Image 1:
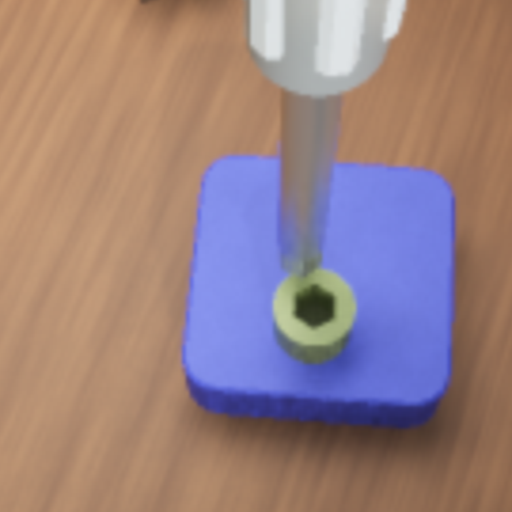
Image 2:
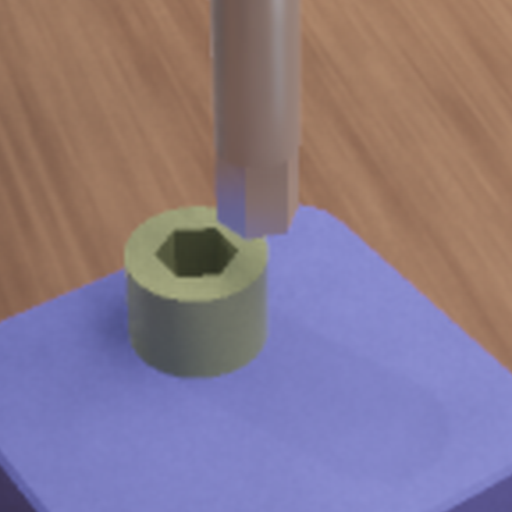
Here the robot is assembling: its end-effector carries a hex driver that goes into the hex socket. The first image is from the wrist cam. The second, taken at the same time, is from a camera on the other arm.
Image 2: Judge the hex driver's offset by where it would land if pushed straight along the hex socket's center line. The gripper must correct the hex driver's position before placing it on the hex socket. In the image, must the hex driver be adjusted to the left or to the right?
To the left

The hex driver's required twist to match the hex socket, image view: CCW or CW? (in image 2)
CW

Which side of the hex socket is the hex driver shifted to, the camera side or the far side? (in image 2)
The camera side, 3.6 mm.

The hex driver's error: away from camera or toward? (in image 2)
Toward the camera.
